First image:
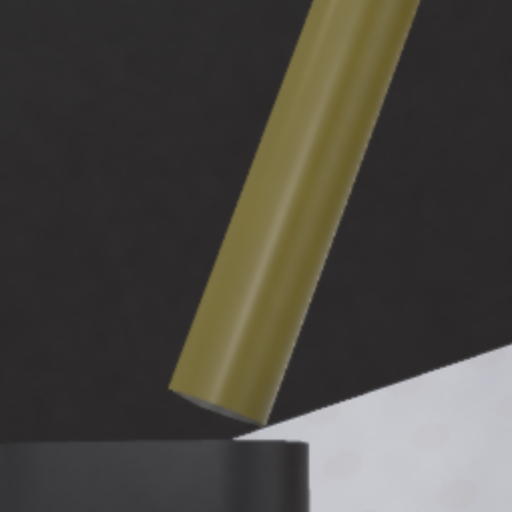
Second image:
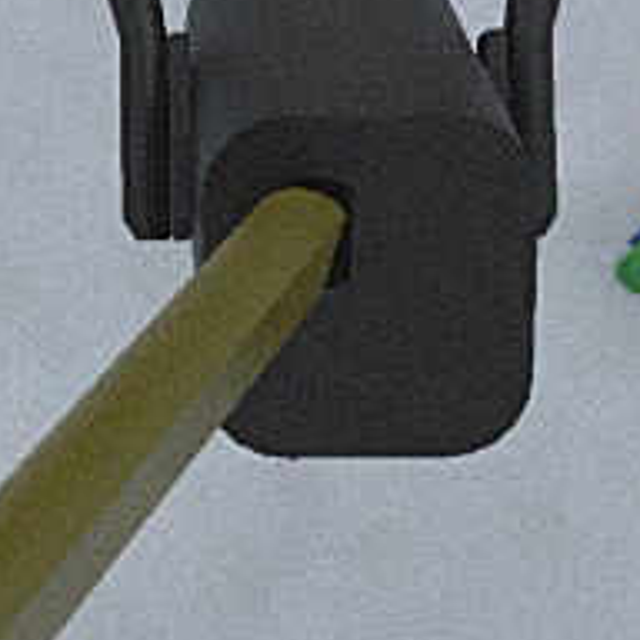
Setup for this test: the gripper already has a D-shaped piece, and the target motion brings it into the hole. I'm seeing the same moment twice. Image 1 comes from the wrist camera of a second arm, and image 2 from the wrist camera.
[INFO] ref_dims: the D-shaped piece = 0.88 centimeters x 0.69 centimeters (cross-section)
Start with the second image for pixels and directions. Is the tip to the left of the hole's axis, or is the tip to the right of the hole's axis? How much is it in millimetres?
1.2 mm left
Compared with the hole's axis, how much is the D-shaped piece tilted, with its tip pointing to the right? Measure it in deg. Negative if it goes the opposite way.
20
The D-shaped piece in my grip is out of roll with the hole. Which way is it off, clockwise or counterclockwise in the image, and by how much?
Clockwise, by 16°.
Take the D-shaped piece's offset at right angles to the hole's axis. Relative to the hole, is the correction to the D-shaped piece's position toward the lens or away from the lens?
Away from the lens
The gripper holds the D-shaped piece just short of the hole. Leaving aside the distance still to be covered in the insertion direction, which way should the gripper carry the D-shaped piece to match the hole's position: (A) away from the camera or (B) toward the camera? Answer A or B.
A
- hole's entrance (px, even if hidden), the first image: (196, 446)
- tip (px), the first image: (212, 407)
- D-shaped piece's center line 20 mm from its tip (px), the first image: (298, 173)
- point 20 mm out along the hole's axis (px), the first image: (194, 197)
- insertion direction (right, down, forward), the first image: [0.01, 0.99, -0.12]
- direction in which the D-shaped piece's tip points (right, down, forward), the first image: [-0.34, 0.93, -0.12]
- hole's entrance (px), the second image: (315, 235)
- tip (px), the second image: (301, 243)
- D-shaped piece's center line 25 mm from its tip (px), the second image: (193, 373)
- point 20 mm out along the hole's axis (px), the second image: (337, 335)
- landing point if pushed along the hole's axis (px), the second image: (299, 229)
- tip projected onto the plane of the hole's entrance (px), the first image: (212, 445)
